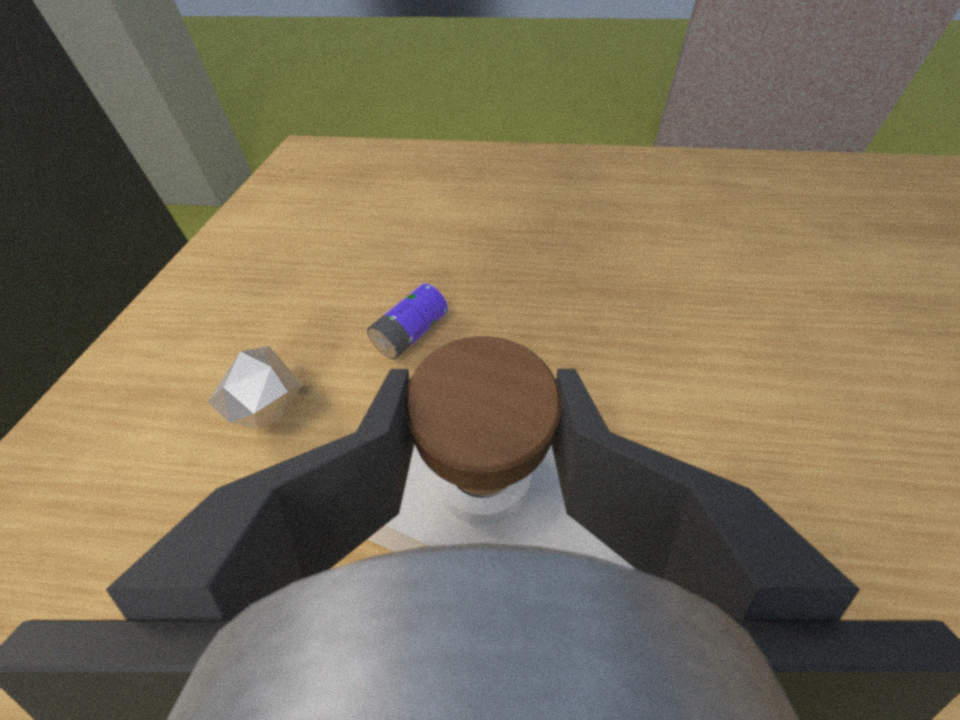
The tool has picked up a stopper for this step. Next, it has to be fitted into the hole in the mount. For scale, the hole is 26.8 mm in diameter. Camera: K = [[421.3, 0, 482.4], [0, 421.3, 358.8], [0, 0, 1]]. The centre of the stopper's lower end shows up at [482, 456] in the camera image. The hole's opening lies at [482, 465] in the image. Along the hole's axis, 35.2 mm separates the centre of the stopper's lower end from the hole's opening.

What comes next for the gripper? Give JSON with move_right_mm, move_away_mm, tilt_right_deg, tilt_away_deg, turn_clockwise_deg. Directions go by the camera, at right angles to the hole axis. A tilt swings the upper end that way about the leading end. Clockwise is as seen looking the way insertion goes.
{"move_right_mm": -0.1, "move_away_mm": 14.2, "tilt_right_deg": -1, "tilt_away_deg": 5, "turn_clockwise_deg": 0}
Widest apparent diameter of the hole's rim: 68 px
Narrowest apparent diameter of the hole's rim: 63 px
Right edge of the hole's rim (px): [516, 463]
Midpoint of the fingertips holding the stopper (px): [482, 406]
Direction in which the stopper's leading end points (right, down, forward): [0.00, 0.58, 0.82]
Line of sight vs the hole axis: 25.8 degrees
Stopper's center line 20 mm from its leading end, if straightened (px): [481, 422]
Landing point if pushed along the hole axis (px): [484, 500]
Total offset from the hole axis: 14.2 mm
